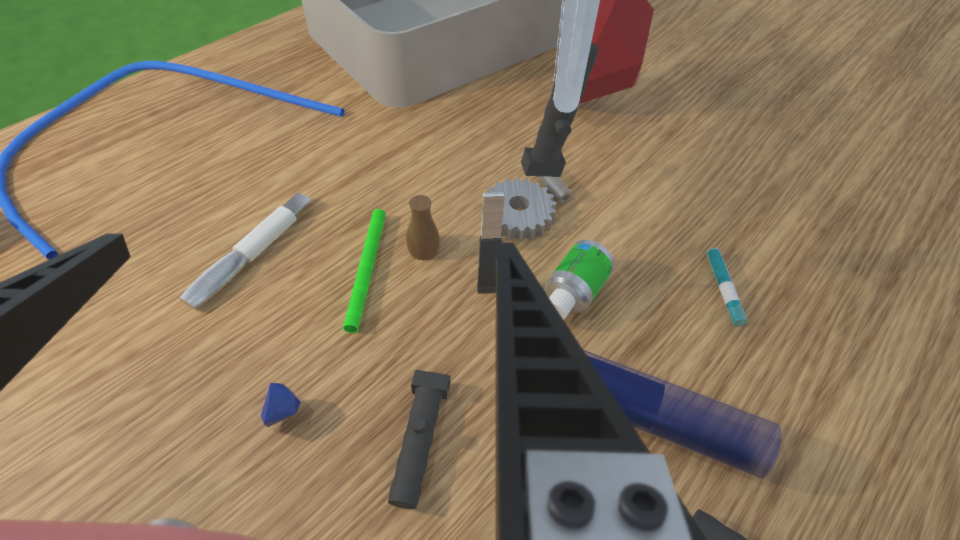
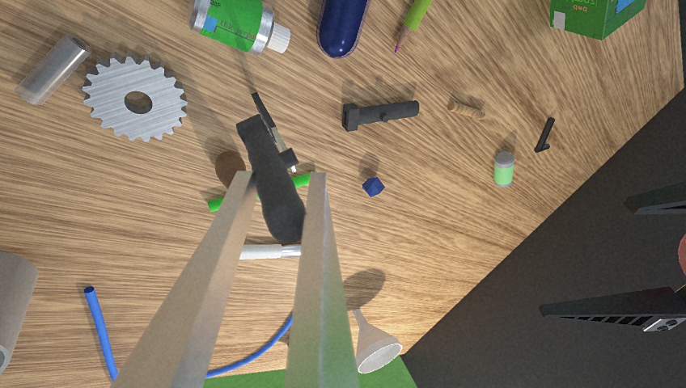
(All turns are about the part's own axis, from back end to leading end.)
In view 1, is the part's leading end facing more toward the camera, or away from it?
Away

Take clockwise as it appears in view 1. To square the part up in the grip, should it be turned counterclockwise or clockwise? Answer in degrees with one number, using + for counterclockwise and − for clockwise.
-20

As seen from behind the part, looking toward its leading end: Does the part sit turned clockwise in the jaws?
No

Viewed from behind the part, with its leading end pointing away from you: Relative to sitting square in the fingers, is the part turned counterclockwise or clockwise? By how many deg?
Counterclockwise, 20°
